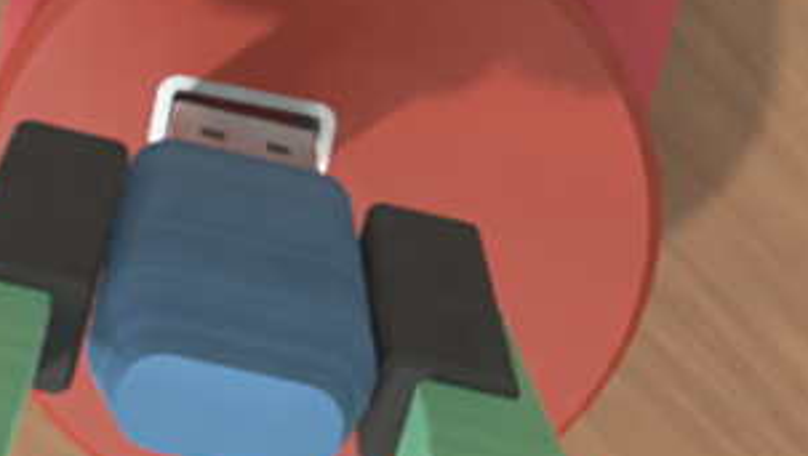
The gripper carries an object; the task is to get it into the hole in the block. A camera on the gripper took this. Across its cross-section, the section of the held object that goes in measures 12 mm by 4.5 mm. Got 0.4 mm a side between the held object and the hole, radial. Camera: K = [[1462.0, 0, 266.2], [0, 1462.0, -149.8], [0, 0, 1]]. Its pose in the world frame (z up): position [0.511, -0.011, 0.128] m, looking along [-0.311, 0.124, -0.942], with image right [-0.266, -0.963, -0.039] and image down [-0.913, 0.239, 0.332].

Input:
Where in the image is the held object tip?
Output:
(239, 140)
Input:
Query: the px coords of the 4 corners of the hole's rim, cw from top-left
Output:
(173, 87), (323, 117), (310, 174), (161, 145)
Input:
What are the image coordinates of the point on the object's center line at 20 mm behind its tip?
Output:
(235, 248)
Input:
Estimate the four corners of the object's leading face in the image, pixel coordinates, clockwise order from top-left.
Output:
(175, 99), (316, 132), (303, 182), (163, 149)
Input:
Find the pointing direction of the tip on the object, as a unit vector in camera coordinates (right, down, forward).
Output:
[0.00, -0.18, 0.98]
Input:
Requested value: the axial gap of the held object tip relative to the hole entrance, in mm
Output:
1.3
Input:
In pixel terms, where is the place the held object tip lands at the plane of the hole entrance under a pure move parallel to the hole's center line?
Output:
(240, 134)
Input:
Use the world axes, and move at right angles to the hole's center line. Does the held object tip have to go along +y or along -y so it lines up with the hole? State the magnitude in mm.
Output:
0.2 mm -y
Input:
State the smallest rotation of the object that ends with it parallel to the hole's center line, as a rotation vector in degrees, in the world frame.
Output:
[-1, -2, 0]
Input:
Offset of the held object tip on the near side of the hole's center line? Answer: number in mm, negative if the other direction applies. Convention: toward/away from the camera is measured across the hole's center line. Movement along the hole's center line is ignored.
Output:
-0.3
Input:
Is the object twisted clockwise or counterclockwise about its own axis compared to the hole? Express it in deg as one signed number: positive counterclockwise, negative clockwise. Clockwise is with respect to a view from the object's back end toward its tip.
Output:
-2
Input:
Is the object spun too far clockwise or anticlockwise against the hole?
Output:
clockwise
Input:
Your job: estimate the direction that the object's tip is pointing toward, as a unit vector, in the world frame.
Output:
[-0.14, 0.08, -0.99]
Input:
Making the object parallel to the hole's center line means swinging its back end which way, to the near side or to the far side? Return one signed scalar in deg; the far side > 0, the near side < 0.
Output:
+2
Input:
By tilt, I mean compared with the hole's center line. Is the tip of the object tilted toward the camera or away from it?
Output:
away
